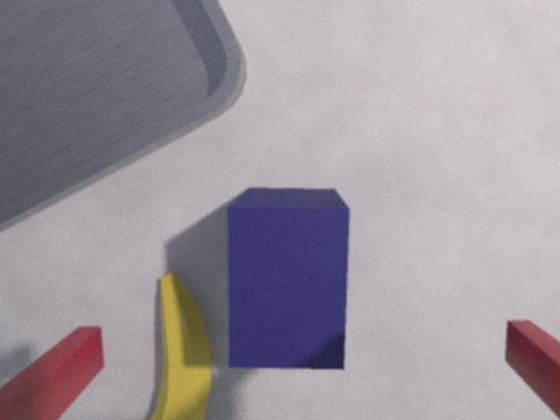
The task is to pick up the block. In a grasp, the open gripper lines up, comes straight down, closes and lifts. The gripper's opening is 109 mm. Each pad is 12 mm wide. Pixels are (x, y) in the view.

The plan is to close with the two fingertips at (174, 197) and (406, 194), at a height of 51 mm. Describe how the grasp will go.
It's held firmly, and lifts cleanly.
